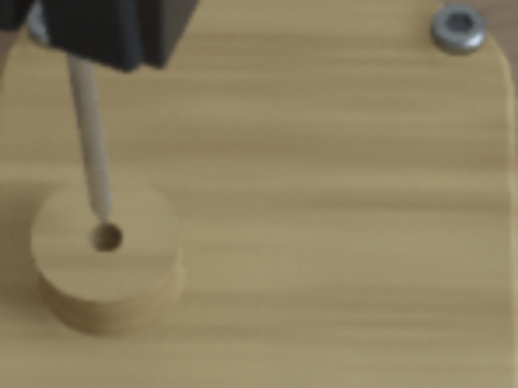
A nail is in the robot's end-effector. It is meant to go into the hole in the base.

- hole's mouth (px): (105, 237)
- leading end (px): (104, 224)
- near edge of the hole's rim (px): (107, 252)
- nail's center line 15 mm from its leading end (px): (88, 120)
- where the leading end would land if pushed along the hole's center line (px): (106, 237)
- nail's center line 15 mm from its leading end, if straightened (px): (89, 120)
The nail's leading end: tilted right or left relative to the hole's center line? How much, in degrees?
0°
